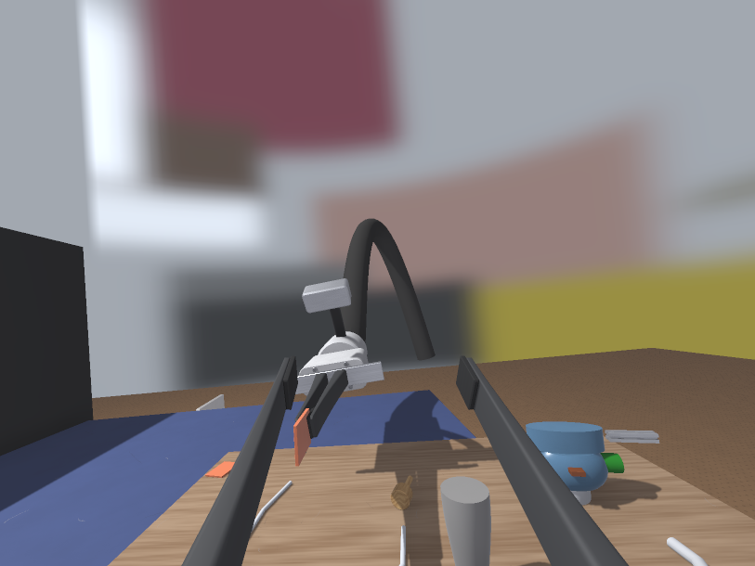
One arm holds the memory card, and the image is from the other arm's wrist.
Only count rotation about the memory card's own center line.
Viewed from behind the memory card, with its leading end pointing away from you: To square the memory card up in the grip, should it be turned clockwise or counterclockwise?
Clockwise

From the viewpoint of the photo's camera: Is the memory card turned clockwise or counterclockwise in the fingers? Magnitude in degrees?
7 degrees clockwise
